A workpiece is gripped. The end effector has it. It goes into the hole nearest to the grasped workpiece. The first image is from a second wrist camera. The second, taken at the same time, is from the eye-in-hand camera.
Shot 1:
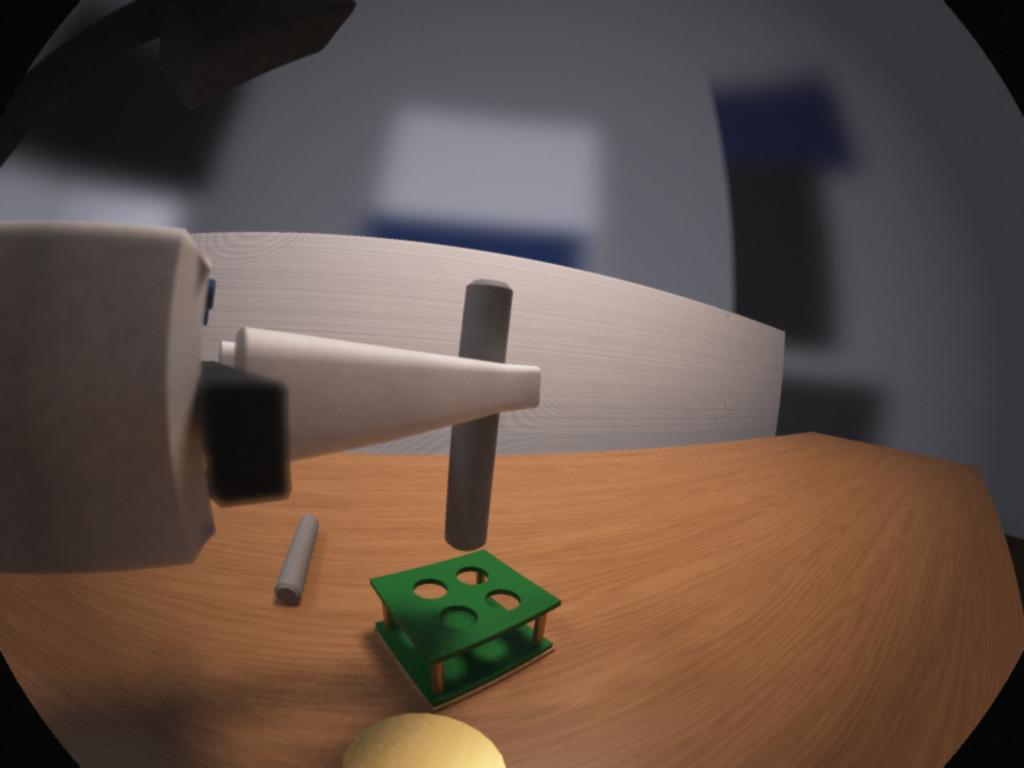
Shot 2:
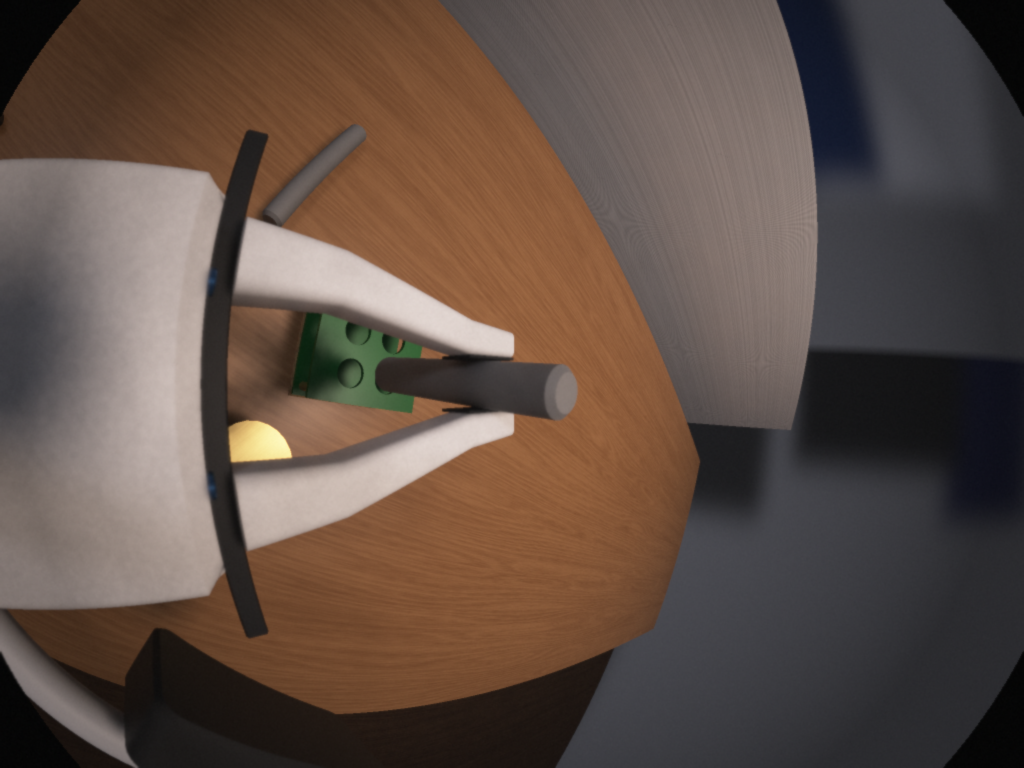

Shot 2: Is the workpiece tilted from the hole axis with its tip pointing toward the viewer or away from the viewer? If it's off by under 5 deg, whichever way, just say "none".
none

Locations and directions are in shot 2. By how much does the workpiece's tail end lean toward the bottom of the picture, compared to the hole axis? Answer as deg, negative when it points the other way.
2

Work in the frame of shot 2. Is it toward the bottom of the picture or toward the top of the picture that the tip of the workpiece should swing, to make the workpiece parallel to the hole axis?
Down

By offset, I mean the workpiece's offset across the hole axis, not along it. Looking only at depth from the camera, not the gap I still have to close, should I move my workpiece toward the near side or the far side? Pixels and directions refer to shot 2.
Toward the near side.
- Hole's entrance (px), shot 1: (458, 616)
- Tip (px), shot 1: (465, 543)
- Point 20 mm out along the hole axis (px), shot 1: (459, 578)
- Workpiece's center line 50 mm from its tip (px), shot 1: (476, 408)
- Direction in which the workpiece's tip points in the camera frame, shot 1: [-0.11, 0.99, 0.09]
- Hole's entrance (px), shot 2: (350, 373)
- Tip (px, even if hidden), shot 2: (387, 374)
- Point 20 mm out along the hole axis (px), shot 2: (367, 373)
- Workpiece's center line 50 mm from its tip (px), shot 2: (462, 382)
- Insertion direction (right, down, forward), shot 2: [-0.77, -0.04, 0.64]
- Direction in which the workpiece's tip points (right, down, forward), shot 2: [-0.77, -0.07, 0.64]
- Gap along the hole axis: 35 mm
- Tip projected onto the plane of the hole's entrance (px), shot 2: (354, 373)
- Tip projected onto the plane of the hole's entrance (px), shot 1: (462, 614)

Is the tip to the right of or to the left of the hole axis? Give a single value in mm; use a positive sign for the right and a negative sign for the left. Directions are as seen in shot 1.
2

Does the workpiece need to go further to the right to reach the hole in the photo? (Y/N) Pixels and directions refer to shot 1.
N

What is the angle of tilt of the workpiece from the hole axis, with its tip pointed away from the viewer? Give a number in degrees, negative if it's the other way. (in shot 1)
2

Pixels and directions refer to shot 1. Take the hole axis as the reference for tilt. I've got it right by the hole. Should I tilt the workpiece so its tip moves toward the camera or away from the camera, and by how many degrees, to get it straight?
Tip toward the camera, 2°
